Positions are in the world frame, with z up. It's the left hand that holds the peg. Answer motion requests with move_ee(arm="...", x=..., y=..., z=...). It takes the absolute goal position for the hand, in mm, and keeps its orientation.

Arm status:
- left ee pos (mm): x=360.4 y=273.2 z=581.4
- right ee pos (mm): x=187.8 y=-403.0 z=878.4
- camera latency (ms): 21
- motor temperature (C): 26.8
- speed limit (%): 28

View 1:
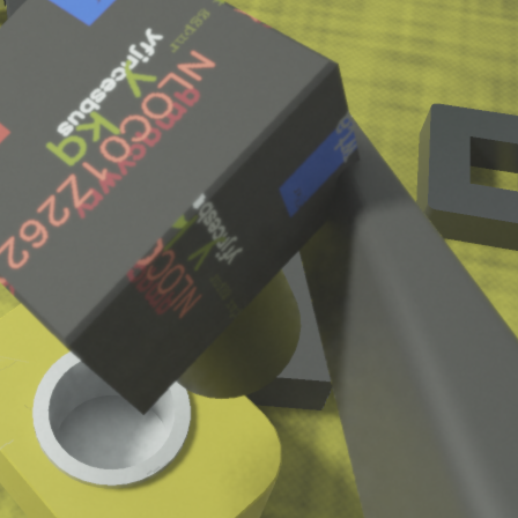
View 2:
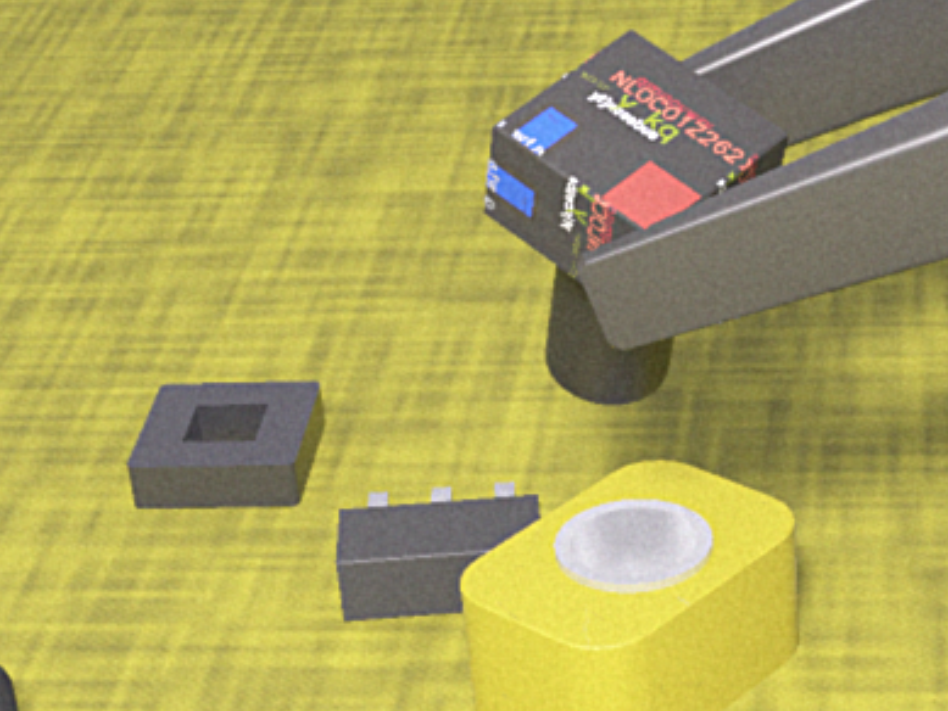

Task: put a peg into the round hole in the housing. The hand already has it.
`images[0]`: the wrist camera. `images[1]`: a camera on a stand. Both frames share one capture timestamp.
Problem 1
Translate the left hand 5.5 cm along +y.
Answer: move_ee(arm="left", x=360.4, y=328.2, z=581.4)

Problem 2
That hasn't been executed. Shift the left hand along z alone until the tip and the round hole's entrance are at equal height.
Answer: move_ee(arm="left", x=360.4, y=273.2, z=556.6)

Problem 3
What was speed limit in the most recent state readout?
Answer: 28%
